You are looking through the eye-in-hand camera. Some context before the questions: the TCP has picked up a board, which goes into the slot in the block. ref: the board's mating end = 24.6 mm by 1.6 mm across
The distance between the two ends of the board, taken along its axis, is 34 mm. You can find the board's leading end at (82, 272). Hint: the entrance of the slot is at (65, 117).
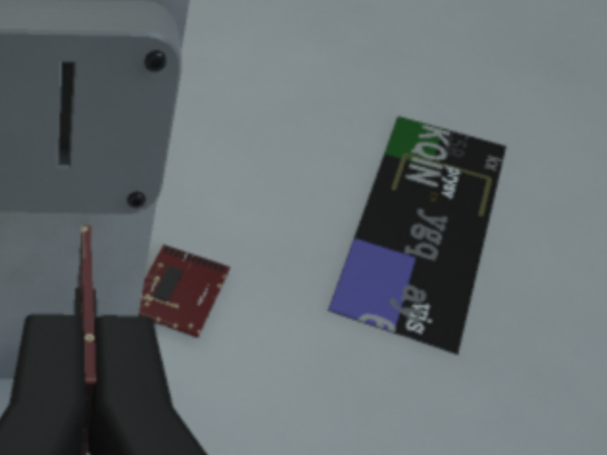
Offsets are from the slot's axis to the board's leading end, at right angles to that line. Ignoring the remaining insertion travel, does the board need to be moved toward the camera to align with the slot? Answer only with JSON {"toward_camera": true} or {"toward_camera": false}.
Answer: {"toward_camera": true}
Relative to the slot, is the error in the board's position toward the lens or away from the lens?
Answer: Away from the lens
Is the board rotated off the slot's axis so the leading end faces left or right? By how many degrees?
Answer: 0°
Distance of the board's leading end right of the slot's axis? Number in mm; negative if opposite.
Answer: 3
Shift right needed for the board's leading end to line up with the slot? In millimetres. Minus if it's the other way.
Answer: -3
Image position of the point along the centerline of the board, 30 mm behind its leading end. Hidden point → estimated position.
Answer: (85, 407)
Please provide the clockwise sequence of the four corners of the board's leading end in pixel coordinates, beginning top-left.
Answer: (81, 224), (90, 224), (83, 315), (75, 315)
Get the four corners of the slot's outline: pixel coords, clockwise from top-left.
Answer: (61, 63), (74, 63), (68, 166), (58, 166)
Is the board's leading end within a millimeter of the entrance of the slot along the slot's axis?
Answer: No
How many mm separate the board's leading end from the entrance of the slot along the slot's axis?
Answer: 36 mm
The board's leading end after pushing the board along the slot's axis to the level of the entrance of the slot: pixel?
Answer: (79, 144)
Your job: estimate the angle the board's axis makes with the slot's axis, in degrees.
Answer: 0°
